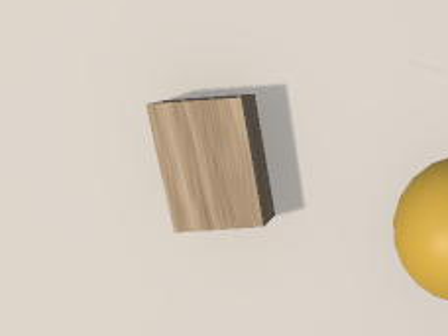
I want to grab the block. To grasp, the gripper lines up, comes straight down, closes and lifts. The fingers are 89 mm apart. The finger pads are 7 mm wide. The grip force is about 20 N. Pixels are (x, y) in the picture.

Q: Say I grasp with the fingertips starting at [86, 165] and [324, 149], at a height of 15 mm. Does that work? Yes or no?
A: Yes
